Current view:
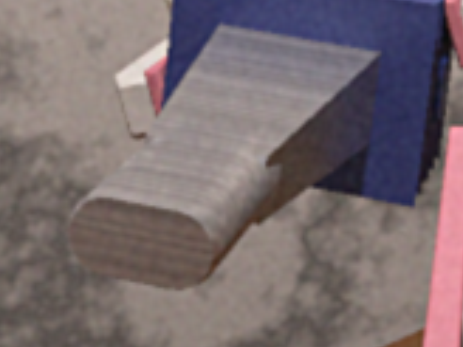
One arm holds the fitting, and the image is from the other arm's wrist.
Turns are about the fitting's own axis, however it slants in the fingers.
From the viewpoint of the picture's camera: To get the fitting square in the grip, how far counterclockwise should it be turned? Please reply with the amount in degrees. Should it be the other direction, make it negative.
+23

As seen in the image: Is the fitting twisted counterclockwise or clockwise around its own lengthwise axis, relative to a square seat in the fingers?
Clockwise

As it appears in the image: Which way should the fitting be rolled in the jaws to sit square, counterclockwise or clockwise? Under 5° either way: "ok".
Counterclockwise

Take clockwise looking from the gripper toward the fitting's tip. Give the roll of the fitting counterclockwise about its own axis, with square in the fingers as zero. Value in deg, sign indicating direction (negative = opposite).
+23
